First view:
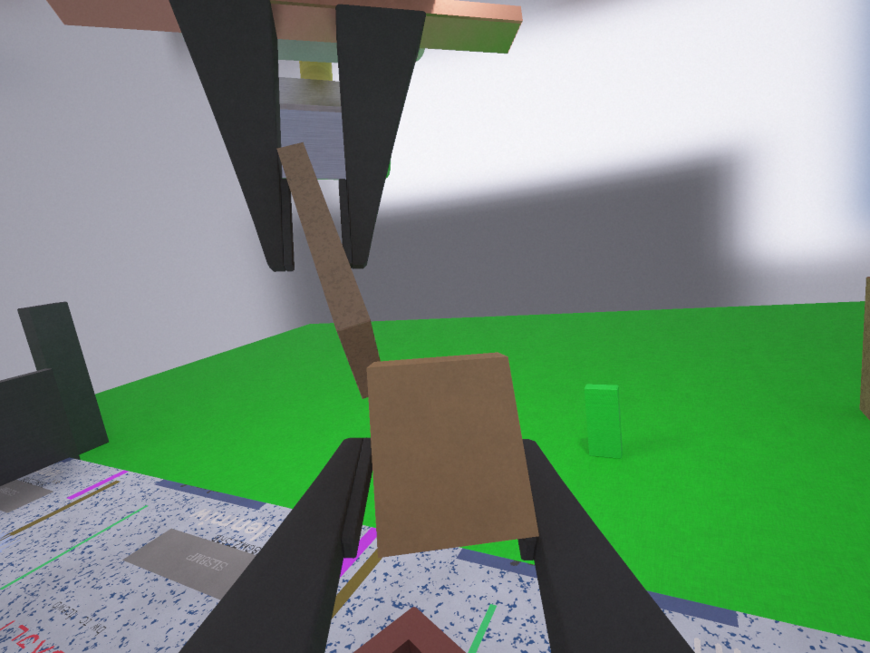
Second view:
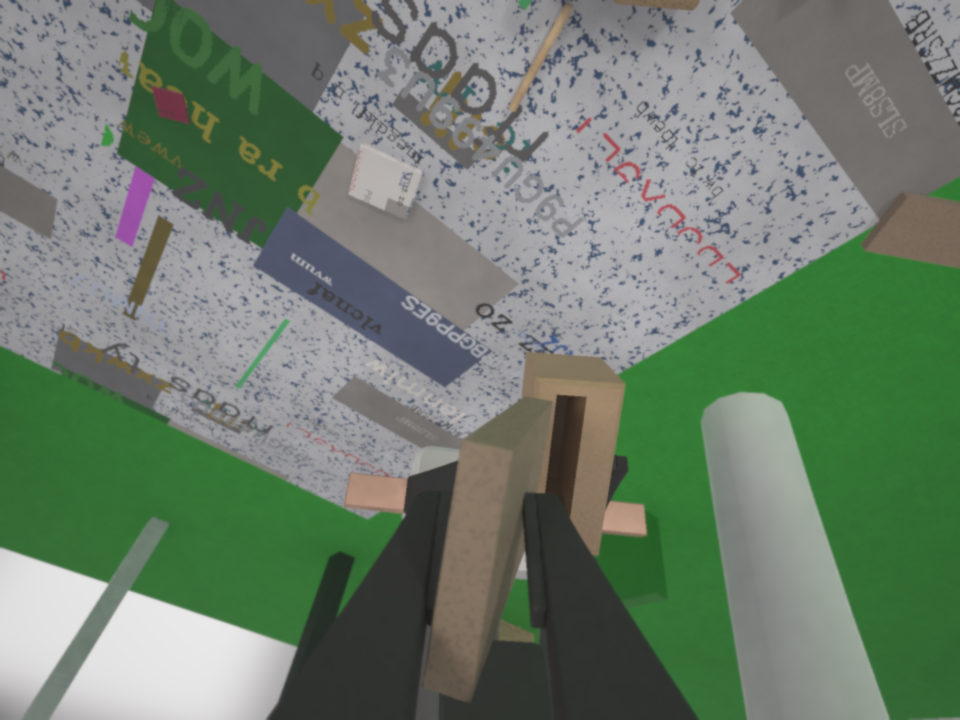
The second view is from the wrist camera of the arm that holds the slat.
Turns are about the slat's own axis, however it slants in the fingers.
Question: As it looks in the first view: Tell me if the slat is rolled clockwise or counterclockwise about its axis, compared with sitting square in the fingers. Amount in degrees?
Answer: counterclockwise, 8.6 deg
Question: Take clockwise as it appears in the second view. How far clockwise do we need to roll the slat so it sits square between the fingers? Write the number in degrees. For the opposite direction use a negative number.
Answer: -8.6
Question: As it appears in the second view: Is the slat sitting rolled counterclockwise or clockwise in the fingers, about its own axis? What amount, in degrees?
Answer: clockwise, 8.6 deg
